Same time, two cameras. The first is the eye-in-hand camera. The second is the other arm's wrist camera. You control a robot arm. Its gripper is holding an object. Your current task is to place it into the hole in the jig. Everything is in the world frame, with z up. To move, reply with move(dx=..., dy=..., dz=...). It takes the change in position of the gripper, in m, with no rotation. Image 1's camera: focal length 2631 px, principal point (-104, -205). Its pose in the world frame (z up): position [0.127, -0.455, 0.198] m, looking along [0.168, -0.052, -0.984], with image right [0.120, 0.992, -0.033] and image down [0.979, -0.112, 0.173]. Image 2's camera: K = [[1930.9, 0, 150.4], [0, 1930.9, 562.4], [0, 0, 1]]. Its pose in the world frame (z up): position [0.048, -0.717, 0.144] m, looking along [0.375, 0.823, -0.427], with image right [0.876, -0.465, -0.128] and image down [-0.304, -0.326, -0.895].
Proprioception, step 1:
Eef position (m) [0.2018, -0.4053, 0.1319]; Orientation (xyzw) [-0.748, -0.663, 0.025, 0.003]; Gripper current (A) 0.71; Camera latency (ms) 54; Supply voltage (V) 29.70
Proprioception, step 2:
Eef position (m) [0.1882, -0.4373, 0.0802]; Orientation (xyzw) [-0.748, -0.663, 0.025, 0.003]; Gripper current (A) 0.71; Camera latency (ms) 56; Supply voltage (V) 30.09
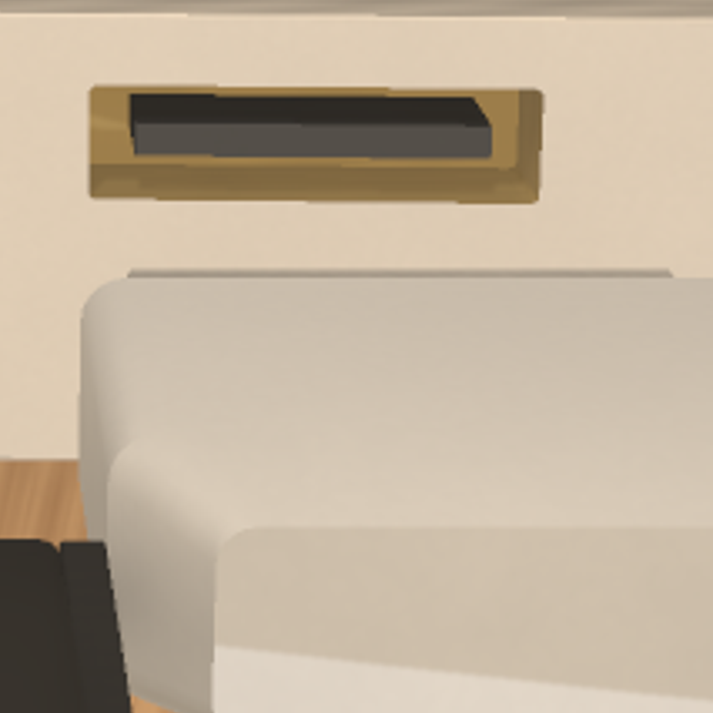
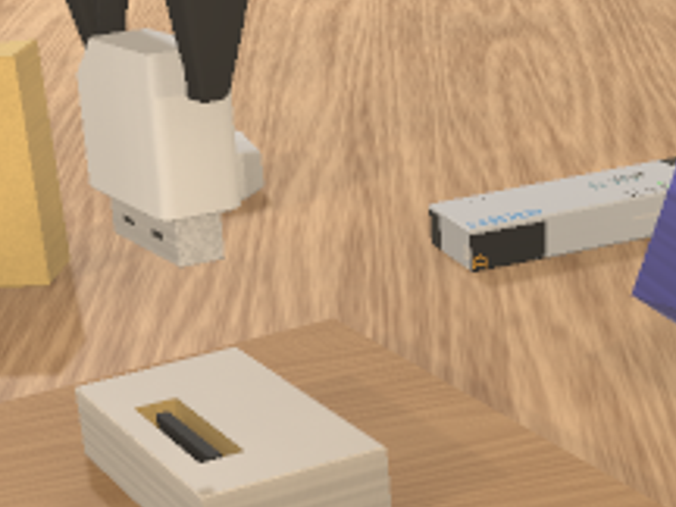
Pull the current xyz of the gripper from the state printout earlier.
[0.1882, -0.4373, 0.0802]
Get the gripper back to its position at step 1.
move(dx=0.0136, dy=0.0320, dz=0.0517)
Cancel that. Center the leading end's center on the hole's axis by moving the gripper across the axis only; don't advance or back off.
move(dx=-0.0010, dy=-0.0006, dz=0.0000)
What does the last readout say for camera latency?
56 ms
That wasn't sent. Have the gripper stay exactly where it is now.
move(dx=0.0000, dy=0.0000, dz=0.0000)
